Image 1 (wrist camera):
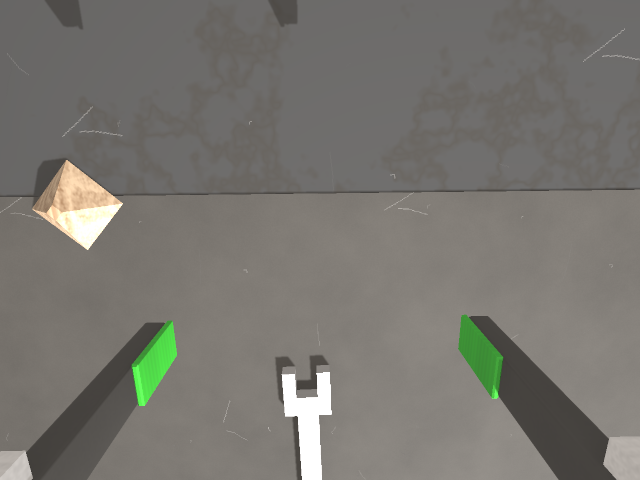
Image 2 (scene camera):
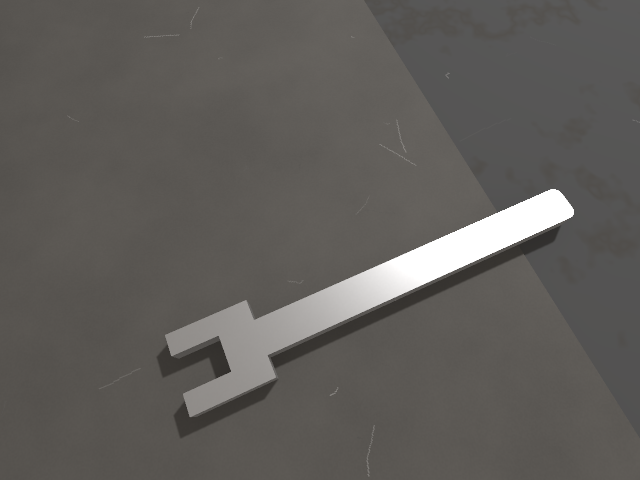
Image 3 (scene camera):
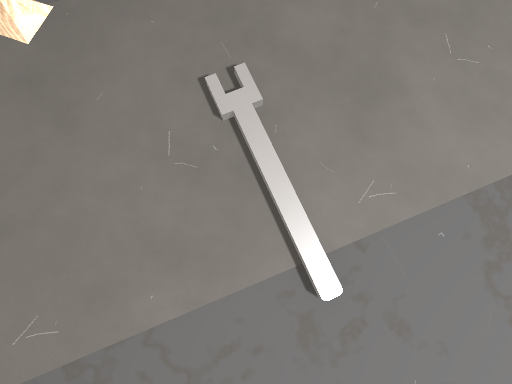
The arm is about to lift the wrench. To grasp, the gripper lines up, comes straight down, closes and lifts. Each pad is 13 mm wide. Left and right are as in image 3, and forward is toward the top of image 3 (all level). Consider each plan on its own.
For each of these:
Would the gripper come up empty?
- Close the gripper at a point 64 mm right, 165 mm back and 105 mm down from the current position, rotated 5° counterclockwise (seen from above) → No.
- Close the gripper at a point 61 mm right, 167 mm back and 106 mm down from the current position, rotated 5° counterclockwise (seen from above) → No.
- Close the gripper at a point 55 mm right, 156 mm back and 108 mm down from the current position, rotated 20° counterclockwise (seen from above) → No.
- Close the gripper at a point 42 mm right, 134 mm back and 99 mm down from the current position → Yes.
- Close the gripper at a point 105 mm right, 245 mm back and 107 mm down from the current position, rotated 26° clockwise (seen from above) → Yes.
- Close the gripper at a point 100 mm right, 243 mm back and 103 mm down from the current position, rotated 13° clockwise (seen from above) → Yes.
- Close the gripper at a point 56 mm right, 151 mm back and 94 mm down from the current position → Yes.
